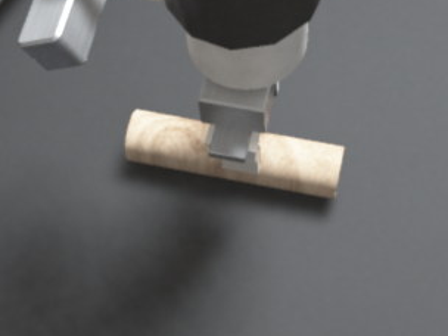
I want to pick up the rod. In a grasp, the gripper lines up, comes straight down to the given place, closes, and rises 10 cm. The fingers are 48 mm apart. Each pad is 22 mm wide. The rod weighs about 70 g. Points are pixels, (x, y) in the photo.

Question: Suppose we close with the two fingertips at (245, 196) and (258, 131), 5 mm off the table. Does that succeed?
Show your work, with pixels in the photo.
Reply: Way in: clear.
The fingers overlap it by 28 mm from their tips.
Width at the pads: 33 mm
Once gripped, the pads press on it head-on.
Weight: about 70 g
Center of mass: (234, 153), 11 mm horizontally from the middle of where it's gripped
The pads can hold that.
Answer: Yes.
